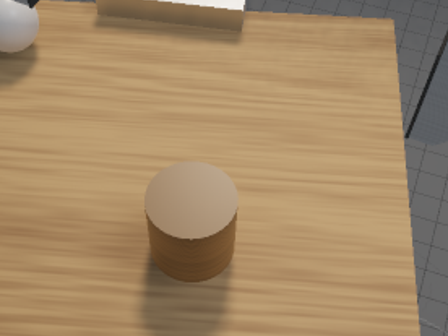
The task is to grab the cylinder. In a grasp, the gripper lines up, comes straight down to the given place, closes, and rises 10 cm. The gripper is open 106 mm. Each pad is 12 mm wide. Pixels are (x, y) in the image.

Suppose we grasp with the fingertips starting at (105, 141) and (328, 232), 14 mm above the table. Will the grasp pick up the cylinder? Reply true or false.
false
